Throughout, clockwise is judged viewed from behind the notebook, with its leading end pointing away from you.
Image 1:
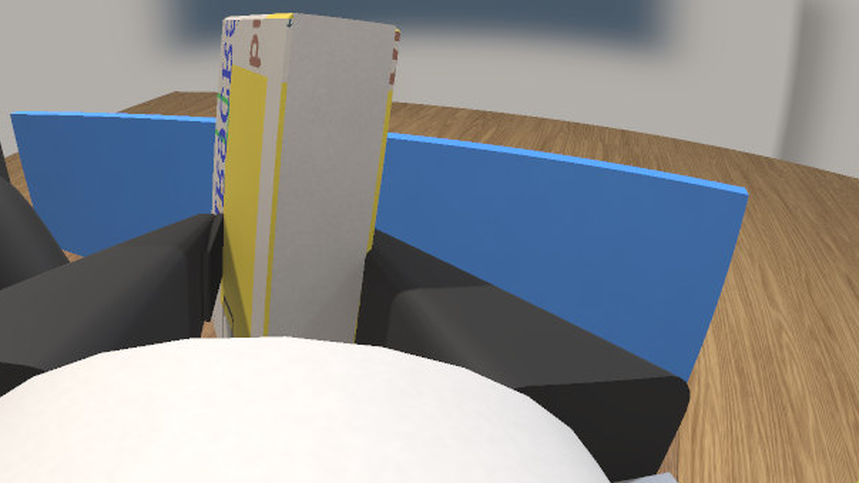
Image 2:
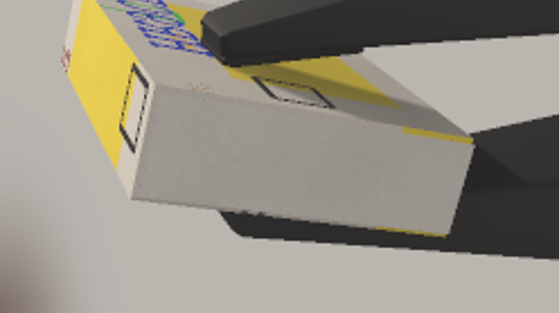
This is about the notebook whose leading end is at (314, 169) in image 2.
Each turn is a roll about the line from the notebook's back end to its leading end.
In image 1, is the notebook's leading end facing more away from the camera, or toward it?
away
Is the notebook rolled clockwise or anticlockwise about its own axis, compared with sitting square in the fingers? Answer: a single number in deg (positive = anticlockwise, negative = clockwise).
+17
